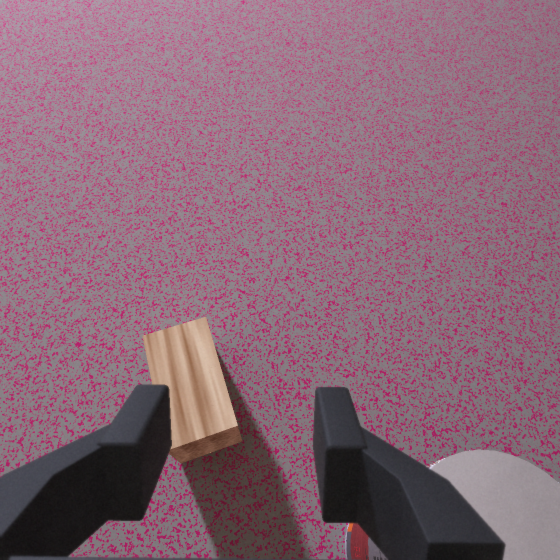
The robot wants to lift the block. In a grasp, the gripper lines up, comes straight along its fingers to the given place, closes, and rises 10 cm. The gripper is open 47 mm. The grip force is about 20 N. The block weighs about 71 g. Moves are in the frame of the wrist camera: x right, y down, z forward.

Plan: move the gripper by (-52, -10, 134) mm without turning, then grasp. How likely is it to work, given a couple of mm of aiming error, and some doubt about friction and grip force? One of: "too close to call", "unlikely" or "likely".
unlikely
